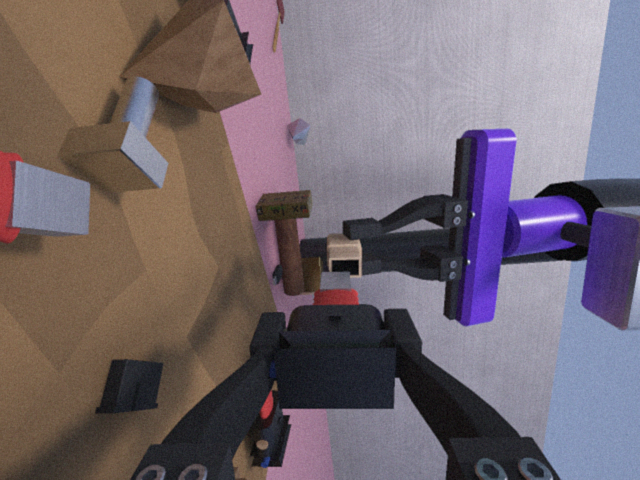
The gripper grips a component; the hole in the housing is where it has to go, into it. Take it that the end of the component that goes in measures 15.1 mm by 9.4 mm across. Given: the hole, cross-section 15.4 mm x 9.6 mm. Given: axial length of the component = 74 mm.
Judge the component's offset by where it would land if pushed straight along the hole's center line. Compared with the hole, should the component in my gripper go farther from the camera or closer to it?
It should go closer to the camera.
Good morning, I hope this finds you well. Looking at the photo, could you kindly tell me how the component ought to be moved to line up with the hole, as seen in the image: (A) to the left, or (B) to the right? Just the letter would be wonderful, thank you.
B
